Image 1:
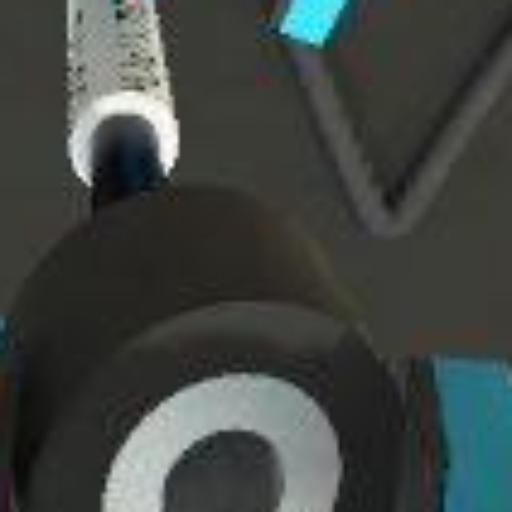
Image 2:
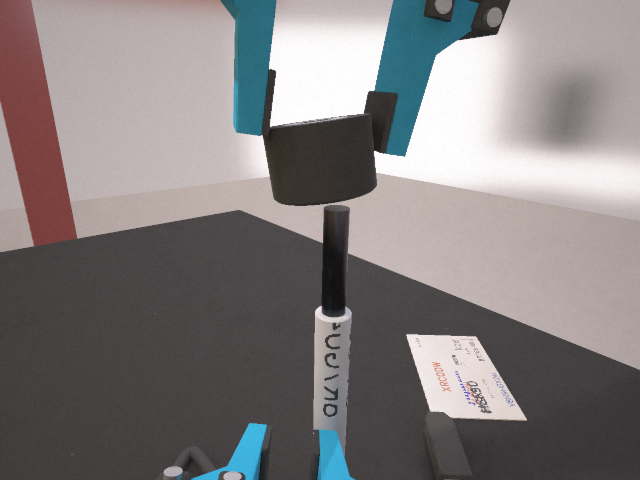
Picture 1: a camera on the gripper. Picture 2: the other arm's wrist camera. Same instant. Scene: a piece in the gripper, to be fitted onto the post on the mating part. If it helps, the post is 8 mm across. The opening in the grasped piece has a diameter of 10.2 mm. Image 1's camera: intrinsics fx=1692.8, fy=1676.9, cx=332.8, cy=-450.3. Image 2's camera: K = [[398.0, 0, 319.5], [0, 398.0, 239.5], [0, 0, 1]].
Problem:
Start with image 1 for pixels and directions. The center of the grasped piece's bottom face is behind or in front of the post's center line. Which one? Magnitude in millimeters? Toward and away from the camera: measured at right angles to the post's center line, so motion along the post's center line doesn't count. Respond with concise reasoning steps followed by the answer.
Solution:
Image 1: leading end at x=170, y=345, post at x=138, y=292
Image 2: leading end at x=325, y=192, post at x=336, y=208
Let g be the gap along the axis, d the offset away from image 1's camera, and s the offset to the right in image 1
s ≈ 2.3 mm
In image 1 it looks 4.8 mm out along the axis: 0.44 g + 0.9 d - 0.01 s = 4.8
In image 2 it looks 4.6 mm out along the axis: 0.97 g + 0.22 d - 0.12 s = 4.6
Solving: g = 4.3 mm, d = 3.3 mm
Answer: Behind, 3.3 mm

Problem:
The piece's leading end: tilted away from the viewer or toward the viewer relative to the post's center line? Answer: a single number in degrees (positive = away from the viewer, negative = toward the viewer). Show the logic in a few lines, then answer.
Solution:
If it were straight, the piece would be seen about 28° from end-on
It's seen about 33° from end-on
Its back end leans 33 - 28 = 5° away from the viewer, so its leading end points toward the viewer
Answer: -5
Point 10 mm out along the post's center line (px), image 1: x=144, y=346
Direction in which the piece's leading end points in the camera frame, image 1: [-0.29, -0.10, 0.95]
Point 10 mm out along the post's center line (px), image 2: x=337, y=175
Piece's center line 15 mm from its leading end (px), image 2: x=318, y=142
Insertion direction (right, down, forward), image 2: [-0.02, 0.94, 0.33]
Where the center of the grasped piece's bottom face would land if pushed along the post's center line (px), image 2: x=325, y=206
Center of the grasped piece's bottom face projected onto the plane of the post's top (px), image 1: x=167, y=322
